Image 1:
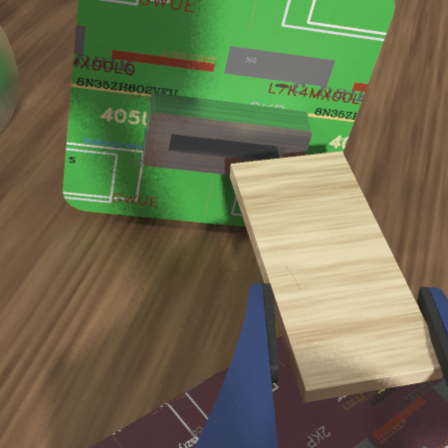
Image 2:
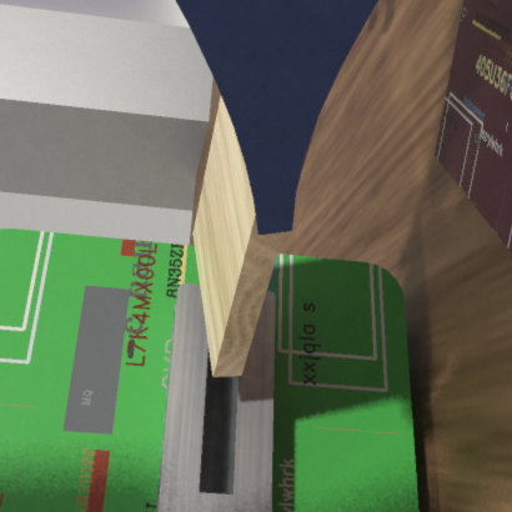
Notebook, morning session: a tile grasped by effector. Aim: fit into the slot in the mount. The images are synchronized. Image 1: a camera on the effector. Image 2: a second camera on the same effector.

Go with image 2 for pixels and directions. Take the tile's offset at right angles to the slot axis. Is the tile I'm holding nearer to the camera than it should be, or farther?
It's farther than it should be.
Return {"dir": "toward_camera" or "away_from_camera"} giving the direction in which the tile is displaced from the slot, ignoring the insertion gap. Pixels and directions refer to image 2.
{"dir": "away_from_camera"}
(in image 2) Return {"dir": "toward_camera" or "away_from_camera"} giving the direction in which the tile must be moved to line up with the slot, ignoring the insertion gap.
{"dir": "toward_camera"}
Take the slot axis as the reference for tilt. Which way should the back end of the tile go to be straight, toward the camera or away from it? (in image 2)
Toward the camera, by 9°.
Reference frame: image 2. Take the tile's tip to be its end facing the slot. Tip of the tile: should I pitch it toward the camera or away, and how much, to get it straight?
Away, 9°
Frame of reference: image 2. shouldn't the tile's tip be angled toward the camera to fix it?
no
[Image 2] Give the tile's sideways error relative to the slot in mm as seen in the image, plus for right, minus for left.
-5 mm
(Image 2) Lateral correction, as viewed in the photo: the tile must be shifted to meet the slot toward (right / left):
Right
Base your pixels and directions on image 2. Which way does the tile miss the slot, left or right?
left
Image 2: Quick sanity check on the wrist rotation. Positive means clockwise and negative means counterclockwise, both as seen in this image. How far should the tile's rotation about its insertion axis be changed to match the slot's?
9°
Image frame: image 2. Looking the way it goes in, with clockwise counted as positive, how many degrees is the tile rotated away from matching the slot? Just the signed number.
-9
